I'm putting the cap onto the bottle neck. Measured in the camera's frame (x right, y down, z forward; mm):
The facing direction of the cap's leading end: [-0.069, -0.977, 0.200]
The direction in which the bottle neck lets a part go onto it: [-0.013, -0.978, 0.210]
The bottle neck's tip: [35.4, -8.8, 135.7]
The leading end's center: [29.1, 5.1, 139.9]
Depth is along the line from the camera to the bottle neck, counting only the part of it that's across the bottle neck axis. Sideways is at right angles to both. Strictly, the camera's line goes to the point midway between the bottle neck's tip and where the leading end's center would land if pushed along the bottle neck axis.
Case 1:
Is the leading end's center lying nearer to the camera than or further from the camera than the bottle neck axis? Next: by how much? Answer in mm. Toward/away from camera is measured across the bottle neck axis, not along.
further, 5.3 mm

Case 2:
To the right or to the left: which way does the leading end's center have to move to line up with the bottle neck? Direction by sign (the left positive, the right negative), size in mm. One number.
-7.9

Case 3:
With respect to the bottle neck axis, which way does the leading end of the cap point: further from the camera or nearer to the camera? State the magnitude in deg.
nearer, 1°

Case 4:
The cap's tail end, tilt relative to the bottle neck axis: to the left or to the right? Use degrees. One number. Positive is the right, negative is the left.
+3
